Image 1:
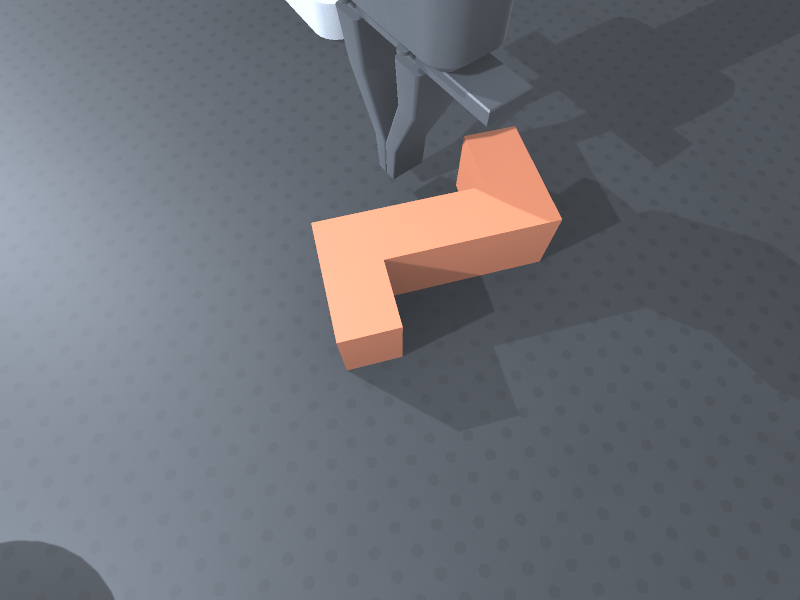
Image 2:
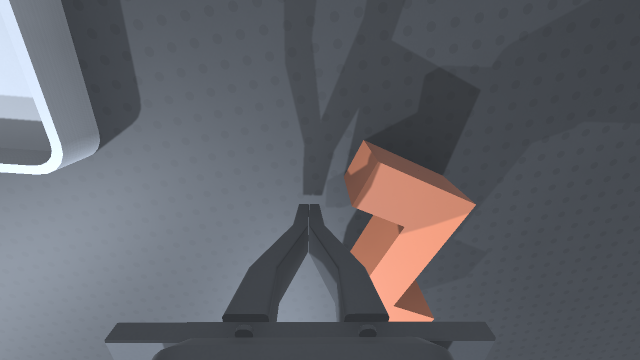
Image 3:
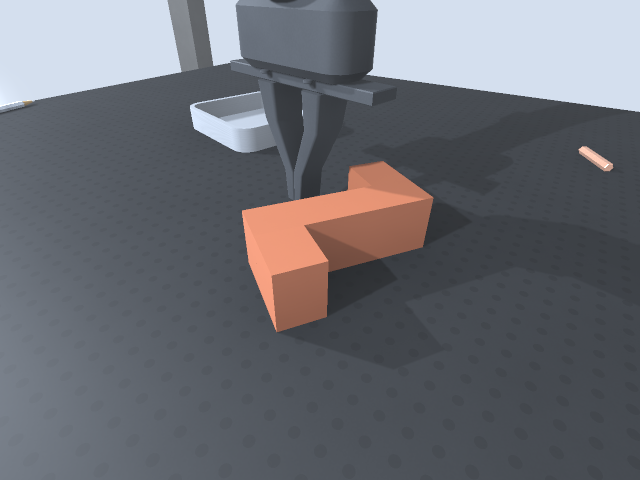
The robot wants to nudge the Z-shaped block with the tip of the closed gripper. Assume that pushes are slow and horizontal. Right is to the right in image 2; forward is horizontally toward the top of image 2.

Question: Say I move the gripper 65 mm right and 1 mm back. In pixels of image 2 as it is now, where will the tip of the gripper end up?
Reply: (421, 217)

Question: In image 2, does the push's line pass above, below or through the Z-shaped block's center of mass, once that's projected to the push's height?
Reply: Above it

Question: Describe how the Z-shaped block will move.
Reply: It slides, and turns clockwise by about 30° (seen from above).

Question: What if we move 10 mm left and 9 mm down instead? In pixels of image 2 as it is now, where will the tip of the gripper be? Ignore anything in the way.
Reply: (292, 209)
